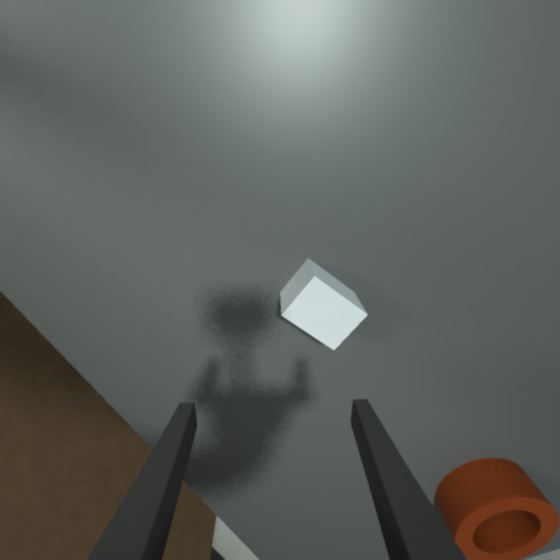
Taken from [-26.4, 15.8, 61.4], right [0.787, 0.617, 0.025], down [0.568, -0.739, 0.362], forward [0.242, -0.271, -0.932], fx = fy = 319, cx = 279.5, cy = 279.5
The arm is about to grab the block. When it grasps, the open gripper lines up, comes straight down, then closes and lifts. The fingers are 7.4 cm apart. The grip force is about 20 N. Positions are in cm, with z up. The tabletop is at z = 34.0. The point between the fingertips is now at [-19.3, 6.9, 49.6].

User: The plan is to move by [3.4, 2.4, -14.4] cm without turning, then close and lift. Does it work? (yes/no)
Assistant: yes

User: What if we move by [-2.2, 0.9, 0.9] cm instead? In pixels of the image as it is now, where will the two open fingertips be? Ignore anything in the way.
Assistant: [158, 392] and [333, 389]

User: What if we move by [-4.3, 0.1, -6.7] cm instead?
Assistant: [162, 302] and [278, 300]

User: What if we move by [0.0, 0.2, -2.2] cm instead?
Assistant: [206, 380] and [344, 378]

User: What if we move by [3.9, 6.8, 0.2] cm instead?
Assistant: [354, 361] and [519, 359]

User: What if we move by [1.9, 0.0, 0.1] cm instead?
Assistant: [229, 433] and [381, 430]

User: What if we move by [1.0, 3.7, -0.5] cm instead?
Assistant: [260, 366] and [417, 363]

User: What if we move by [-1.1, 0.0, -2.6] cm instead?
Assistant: [189, 367] and [325, 365]

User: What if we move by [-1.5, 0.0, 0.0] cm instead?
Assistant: [167, 398] and [327, 395]
